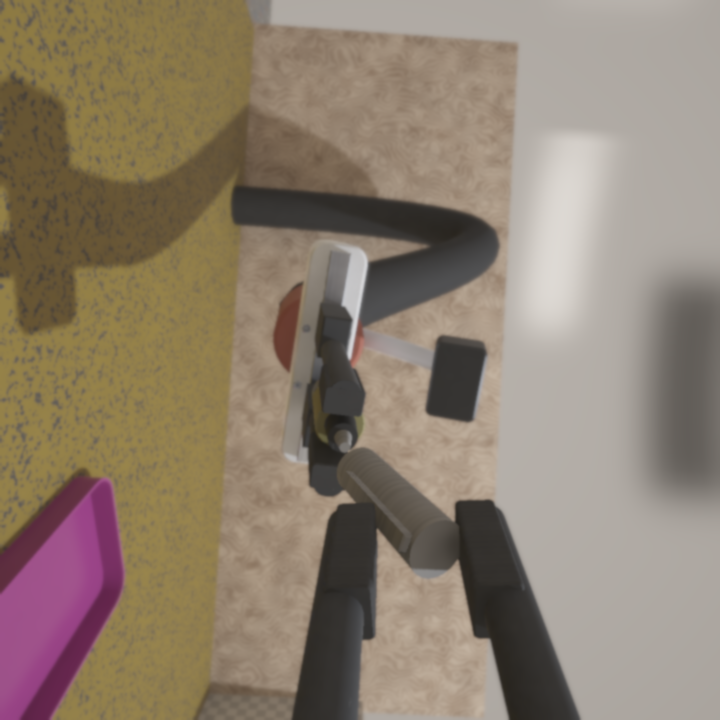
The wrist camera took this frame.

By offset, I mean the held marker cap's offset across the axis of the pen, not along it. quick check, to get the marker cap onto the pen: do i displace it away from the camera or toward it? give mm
toward the camera, 1.4 mm

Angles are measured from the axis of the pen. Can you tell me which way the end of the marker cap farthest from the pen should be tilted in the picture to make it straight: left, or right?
Left

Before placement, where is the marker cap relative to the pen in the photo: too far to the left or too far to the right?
It's too far to the right.

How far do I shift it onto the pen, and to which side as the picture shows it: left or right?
2.7 mm to the left

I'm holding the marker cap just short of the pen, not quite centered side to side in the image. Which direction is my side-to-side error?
Rightward.
